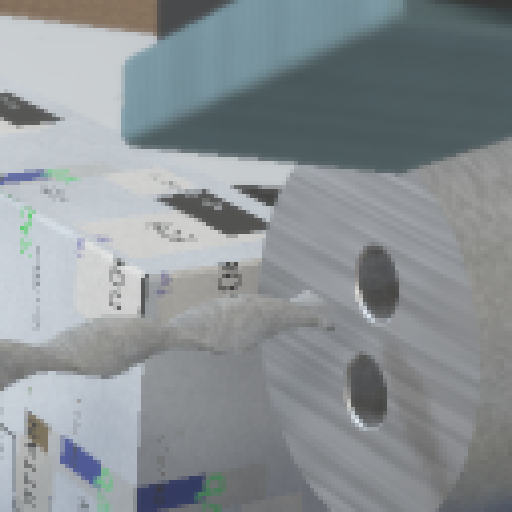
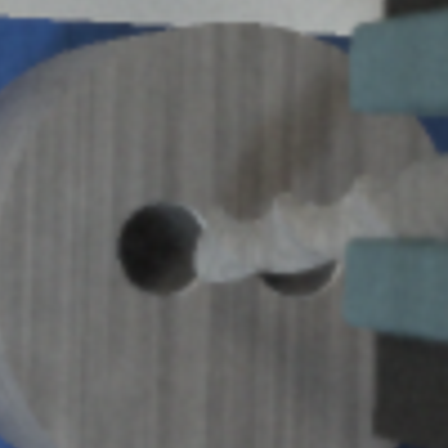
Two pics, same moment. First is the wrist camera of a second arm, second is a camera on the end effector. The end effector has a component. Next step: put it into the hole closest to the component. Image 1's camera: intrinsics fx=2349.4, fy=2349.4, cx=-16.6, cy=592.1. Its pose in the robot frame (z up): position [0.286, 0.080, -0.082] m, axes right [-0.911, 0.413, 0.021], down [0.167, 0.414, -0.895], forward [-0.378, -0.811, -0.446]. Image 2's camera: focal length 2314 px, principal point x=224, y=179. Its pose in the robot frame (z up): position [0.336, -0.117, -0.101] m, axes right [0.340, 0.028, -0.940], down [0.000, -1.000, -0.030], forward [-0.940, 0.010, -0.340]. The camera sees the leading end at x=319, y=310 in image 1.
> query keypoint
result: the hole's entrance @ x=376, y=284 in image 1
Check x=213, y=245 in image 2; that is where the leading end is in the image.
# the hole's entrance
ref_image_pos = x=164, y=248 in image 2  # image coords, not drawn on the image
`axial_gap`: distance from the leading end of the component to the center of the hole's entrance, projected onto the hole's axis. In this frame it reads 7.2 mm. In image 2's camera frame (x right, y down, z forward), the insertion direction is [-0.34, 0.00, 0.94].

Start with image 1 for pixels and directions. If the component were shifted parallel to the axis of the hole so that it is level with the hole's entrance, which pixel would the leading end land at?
x=376, y=302
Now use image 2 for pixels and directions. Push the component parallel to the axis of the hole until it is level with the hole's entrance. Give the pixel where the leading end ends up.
x=185, y=243
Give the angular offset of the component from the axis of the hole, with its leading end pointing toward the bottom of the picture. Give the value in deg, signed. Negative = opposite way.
5
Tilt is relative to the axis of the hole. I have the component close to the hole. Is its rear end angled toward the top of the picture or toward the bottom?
Top
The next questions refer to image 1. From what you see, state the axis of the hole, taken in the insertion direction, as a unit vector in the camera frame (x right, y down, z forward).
[0.91, -0.17, 0.38]
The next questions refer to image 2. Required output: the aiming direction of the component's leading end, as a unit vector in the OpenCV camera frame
[-0.33, 0.09, 0.94]
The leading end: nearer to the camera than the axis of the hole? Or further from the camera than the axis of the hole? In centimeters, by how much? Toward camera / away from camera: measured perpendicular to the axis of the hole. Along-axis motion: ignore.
0.18 cm further
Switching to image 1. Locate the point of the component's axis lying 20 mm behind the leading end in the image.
x=162, y=338
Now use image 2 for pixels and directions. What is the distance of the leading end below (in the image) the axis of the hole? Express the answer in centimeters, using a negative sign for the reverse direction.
-0.06
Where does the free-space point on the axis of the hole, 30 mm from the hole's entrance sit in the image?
x=292, y=260
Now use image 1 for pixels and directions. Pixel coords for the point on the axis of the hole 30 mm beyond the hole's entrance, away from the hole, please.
x=128, y=318
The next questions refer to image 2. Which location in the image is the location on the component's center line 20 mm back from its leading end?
x=300, y=230
